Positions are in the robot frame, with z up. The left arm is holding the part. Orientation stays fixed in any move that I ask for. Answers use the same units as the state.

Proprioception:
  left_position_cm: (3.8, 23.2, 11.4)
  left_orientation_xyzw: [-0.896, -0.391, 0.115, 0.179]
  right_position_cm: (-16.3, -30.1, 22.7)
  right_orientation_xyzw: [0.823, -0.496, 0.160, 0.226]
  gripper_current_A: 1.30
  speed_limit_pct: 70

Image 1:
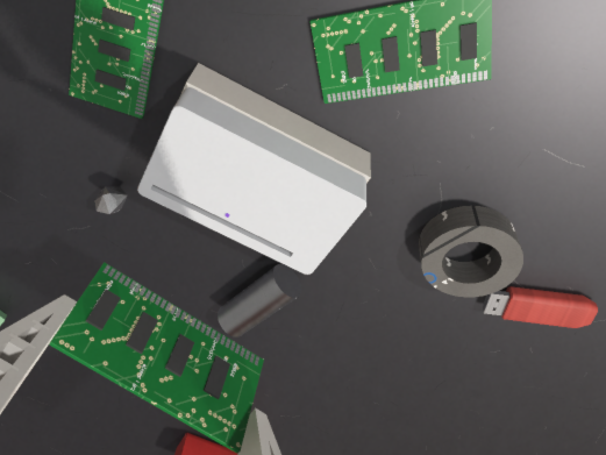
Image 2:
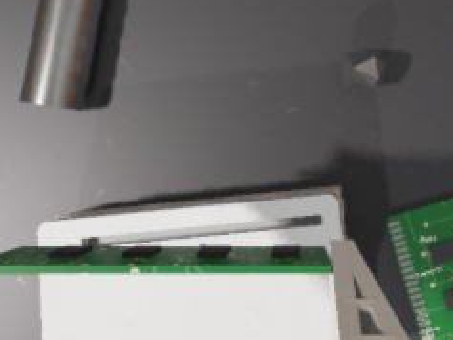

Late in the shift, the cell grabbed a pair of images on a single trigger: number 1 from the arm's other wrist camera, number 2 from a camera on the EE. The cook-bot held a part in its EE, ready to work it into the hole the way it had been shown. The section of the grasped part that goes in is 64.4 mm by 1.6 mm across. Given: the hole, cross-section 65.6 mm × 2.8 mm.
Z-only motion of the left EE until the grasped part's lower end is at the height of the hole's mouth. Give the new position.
(3.8, 23.2, 6.1)
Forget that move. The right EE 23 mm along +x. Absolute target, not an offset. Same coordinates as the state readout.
(-14.0, -30.1, 22.7)
